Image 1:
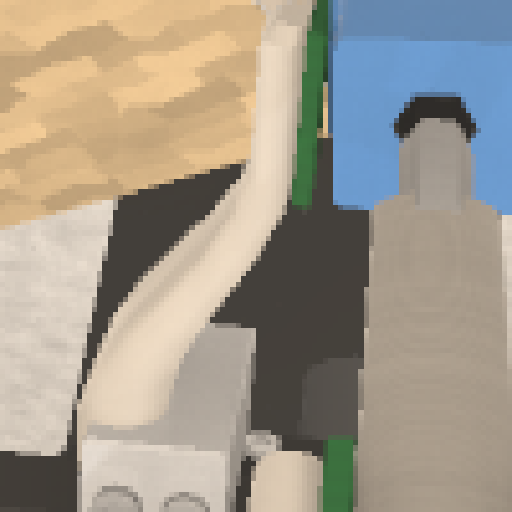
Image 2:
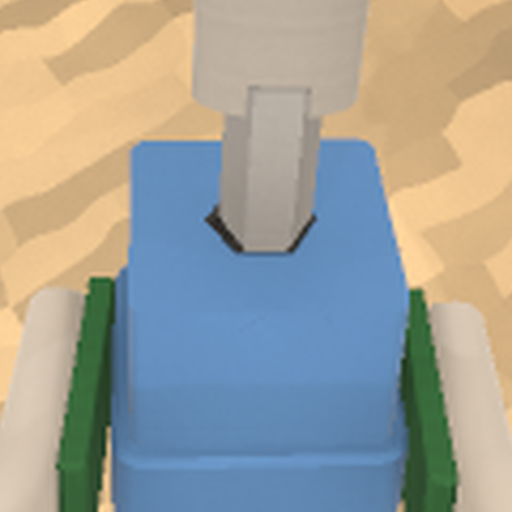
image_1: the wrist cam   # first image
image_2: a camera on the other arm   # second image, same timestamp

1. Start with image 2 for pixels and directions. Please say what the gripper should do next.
Tilt the held part's back end 3° to the far side, pivoting on its leading end. Shift the held part 1 mm to the far side. Then slide it straight in.
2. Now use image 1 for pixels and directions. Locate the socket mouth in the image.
(435, 128)
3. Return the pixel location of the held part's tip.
(436, 140)
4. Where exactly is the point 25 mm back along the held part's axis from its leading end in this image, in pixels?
(436, 285)
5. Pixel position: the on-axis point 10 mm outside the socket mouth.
(435, 175)
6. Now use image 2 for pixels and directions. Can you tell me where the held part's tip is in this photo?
(264, 227)
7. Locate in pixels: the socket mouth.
(260, 219)
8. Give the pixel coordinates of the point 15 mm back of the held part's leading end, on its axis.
(275, 83)
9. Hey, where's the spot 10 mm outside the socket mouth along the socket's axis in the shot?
(266, 122)
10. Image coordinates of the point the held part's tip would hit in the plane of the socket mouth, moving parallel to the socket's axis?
(264, 230)
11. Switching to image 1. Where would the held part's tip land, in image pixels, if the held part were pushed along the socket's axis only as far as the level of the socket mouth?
(436, 139)
